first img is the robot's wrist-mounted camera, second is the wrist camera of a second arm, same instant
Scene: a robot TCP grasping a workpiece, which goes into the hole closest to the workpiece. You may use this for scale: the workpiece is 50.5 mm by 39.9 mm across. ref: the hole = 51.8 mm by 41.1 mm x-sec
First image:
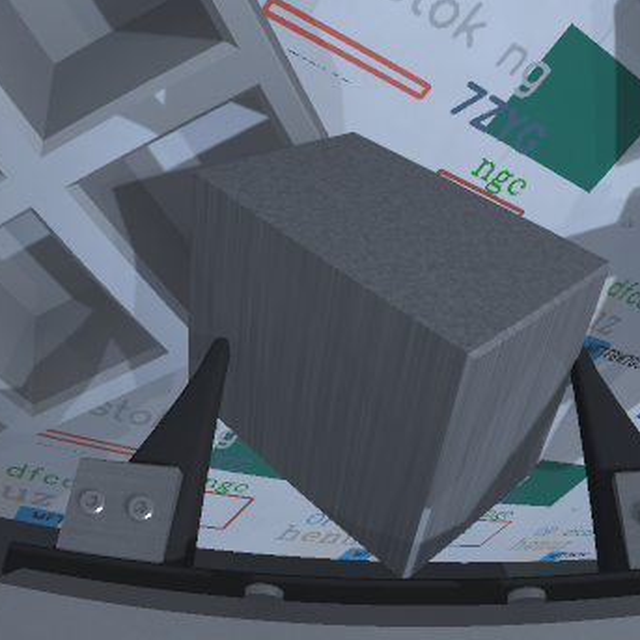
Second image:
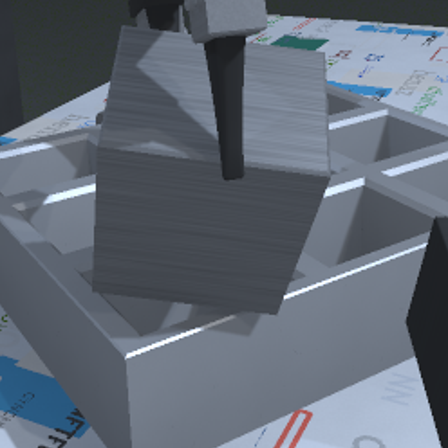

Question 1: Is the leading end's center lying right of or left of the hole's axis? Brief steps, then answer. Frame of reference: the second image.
Leading end at (190, 244), hole at (186, 271)
Gap along the axis ≈ 12.9 mm
Pushed straight in, it lands at (191, 283)
Its miss has a component of 4.2 px right
Scale that way ≈ 3.36 px/mm
Offset = 4.2 / 3.36 = 1.2 mm
So: Right

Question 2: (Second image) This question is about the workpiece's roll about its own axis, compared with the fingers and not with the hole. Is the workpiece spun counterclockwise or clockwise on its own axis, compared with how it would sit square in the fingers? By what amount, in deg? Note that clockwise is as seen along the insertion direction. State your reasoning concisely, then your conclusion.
Across its leading end, its midline runs from (105, 233) to (274, 255)
Square in the fingers, that would run from (105, 250) to (272, 239)
So it's rolled about 13° clockwise
So: Clockwise, 13 degrees

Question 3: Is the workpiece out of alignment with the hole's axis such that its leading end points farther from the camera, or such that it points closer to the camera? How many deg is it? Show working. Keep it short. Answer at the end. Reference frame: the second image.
If it were straight, the workpiece would be seen about 62° from end-on
It's seen about 34° from end-on
Its tail end leans 62 - 34 = 28° closer to the camera, so its leading end points farther from the camera
So: Farther, 28 degrees

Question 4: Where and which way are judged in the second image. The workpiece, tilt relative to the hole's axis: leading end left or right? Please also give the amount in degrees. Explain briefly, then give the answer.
Leading end at (190, 244)
50 mm back along its center line: (212, 129)
If it were straight, that would be at (184, 77)
The difference has a component of 25.0 px right
At about 3.96 px/mm, that's 25.0 / 3.96 = 6.3 mm
Its tail end leans asin(6.3 / 50) = 7° that way, so its leading end points left
So: Left, 7 degrees

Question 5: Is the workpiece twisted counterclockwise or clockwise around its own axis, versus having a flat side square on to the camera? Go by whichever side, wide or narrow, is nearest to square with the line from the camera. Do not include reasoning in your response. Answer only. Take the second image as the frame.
Counterclockwise

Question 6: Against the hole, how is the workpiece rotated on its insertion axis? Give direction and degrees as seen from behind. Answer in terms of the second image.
Clockwise 35°

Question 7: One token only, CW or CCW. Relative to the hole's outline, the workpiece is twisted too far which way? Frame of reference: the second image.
CW

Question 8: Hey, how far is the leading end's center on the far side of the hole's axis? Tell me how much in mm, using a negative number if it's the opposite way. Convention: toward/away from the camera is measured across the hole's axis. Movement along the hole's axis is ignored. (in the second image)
-7.3
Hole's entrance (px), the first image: (223, 227)
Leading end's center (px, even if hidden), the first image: (266, 260)
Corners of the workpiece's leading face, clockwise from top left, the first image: (194, 172), (347, 134), (321, 323), (189, 383)
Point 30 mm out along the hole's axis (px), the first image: (245, 327)
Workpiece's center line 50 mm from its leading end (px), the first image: (454, 390)
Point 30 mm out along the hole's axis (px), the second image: (183, 180)
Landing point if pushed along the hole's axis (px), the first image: (256, 221)

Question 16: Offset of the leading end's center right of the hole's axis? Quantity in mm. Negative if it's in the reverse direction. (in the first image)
7.4
